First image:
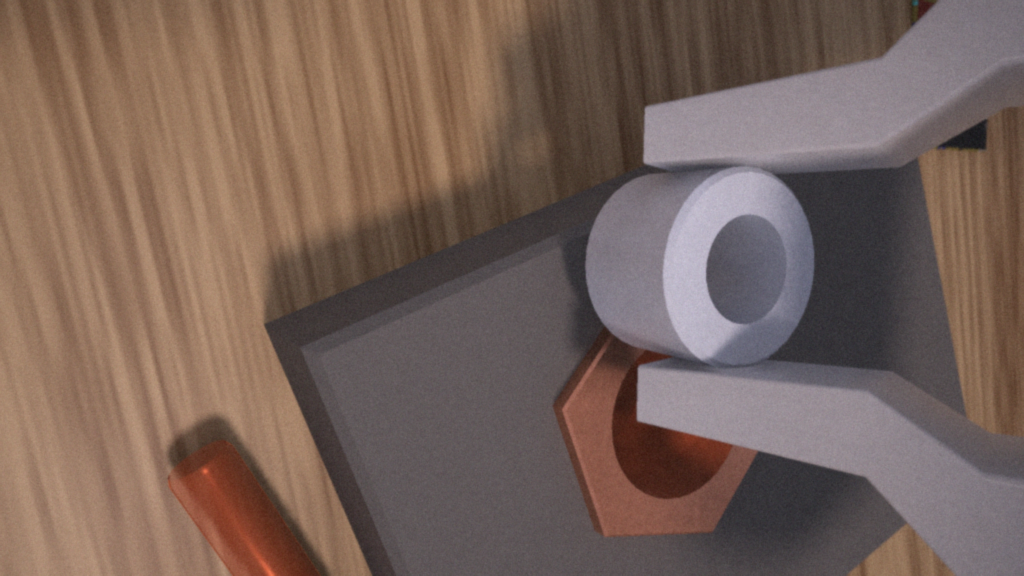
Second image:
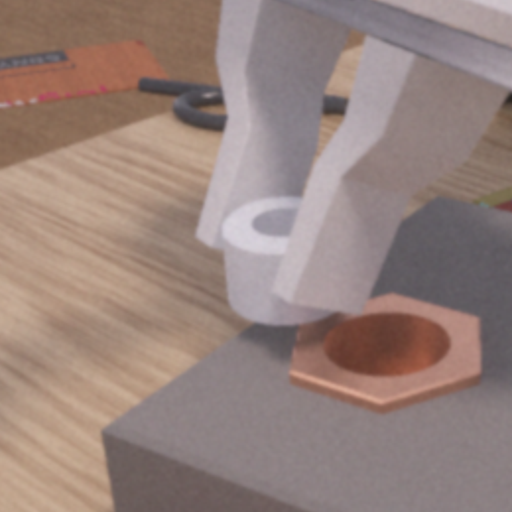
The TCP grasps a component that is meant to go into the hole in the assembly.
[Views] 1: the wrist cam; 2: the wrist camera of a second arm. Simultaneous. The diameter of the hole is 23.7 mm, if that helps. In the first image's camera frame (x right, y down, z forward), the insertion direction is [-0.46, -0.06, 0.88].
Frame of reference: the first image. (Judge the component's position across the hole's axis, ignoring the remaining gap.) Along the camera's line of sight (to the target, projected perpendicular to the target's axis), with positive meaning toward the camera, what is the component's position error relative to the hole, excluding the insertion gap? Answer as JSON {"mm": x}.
{"mm": 12}

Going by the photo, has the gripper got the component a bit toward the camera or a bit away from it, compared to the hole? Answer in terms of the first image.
A bit toward the camera, 12 mm.
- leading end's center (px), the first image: (658, 262)
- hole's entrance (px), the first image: (679, 416)
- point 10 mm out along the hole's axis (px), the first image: (731, 433)
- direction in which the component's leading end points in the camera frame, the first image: [-0.46, -0.09, 0.88]
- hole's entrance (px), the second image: (387, 343)
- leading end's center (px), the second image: (289, 294)
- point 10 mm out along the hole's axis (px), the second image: (385, 295)
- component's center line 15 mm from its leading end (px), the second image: (284, 224)
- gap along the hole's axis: 3 mm
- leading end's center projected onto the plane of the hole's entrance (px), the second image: (290, 309)
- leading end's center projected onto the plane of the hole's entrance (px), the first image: (642, 261)

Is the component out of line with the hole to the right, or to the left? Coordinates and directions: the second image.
left
